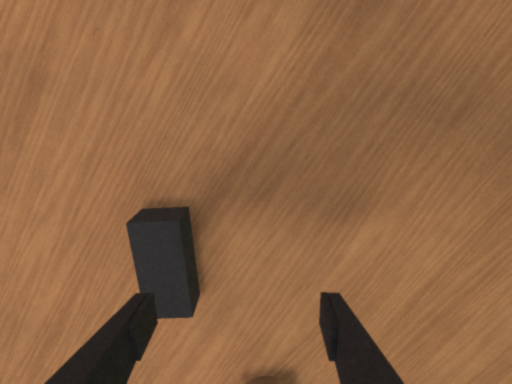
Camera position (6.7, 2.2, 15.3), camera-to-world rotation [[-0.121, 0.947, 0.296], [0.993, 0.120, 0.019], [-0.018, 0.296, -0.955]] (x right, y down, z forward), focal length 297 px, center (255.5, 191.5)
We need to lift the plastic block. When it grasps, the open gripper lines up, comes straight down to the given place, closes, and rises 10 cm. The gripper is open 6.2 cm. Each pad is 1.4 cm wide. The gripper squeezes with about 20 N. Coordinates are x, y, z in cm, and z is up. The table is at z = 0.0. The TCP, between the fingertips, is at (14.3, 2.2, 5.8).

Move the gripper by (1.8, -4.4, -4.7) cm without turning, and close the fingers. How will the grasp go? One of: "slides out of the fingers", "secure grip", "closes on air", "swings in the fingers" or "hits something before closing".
secure grip

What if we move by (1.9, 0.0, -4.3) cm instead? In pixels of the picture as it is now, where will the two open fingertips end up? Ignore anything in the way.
(182, 283) and (297, 283)

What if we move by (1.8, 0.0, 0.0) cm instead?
(155, 344) and (311, 344)

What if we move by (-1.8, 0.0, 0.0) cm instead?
(157, 265) and (328, 264)
